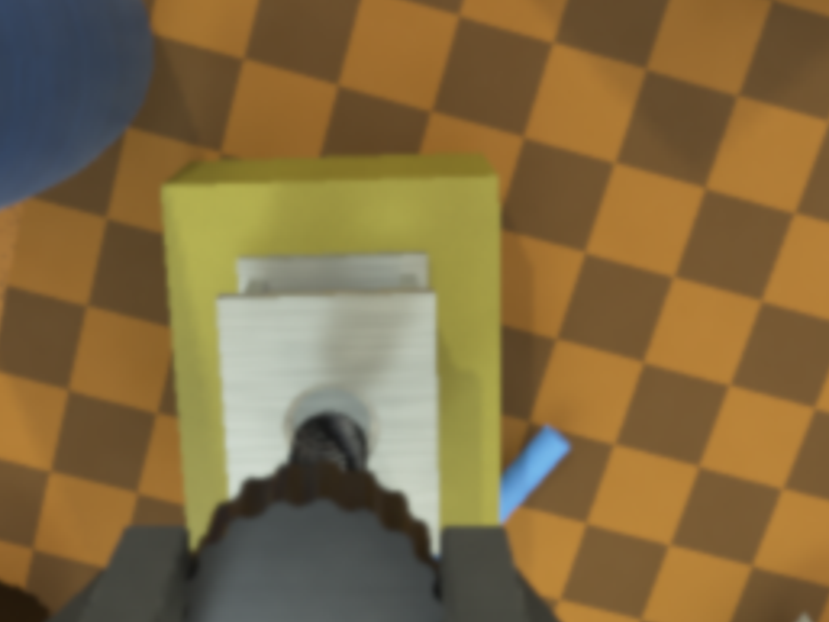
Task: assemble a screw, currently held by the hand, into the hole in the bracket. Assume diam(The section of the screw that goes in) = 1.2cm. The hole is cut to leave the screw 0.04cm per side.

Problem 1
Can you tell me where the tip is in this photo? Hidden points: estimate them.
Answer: (329,446)
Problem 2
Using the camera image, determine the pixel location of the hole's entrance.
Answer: (331,428)
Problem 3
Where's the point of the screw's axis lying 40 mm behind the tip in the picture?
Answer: (316,579)
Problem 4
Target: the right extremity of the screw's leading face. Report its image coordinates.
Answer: (367,449)
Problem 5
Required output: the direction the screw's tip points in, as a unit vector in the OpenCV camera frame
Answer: [0.00, -0.24, 0.97]
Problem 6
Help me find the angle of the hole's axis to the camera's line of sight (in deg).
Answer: 22°
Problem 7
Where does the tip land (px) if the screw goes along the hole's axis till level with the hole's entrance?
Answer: (331,421)
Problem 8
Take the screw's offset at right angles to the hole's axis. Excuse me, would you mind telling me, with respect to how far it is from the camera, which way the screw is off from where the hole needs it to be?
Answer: Too near the camera
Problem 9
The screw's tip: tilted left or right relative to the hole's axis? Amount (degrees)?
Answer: 0°
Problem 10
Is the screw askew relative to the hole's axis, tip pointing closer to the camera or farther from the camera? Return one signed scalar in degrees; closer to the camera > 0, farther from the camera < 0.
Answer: 0
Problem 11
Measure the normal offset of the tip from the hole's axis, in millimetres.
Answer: 1.2 mm
